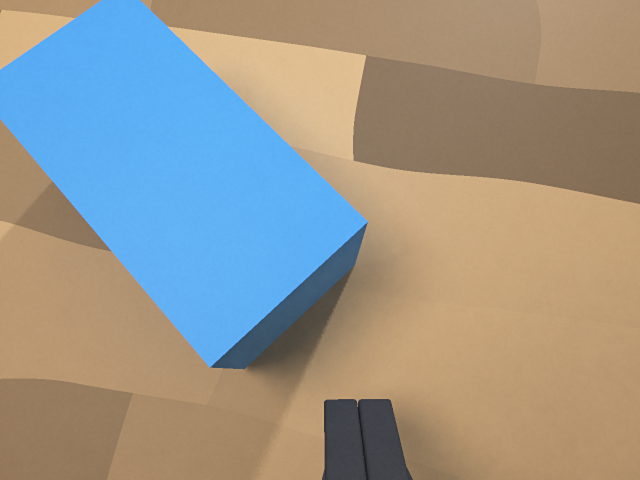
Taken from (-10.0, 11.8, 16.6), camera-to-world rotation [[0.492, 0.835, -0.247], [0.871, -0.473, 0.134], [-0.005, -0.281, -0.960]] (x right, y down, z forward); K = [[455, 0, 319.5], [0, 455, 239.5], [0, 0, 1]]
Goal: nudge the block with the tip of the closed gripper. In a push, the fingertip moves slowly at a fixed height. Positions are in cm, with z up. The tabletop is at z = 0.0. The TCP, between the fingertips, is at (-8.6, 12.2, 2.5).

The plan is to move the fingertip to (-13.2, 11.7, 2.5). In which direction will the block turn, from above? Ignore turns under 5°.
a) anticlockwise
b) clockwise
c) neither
c

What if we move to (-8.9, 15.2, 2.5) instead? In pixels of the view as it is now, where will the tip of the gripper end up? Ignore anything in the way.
(438, 351)

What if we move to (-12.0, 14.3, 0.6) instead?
(354, 285)

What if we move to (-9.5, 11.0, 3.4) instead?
(303, 405)

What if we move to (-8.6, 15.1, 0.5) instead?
(426, 360)

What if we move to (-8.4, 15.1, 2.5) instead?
(446, 366)

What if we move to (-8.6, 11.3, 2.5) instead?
(329, 426)
